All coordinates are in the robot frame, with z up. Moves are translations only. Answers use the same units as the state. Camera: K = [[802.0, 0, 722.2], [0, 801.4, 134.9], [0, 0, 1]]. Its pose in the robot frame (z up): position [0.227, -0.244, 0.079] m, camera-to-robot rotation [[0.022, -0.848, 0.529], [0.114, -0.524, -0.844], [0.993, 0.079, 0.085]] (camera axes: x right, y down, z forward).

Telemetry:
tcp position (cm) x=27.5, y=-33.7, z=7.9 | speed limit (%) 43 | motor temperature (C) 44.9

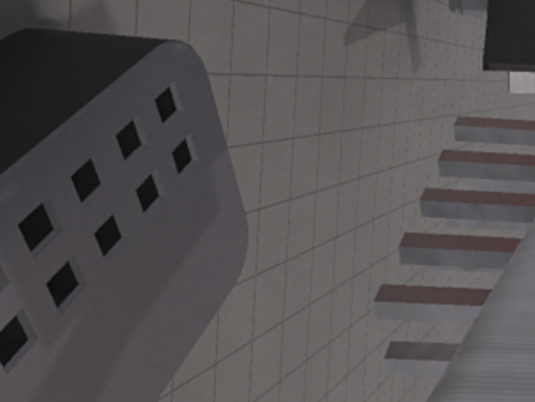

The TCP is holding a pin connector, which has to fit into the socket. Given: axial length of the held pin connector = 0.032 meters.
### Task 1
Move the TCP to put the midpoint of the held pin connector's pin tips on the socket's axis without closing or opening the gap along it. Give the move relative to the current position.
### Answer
x=0.0, y=0.0, z=0.0
